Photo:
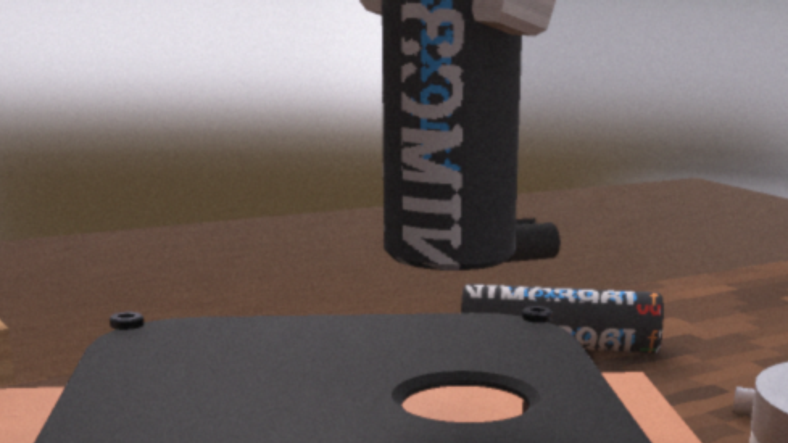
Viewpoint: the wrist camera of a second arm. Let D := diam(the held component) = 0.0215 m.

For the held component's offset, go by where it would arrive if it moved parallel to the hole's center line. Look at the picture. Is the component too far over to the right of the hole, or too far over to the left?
left
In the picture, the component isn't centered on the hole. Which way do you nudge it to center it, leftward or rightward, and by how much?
Rightward, 3.1 mm
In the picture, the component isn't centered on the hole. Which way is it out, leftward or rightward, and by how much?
Leftward, 3.1 mm
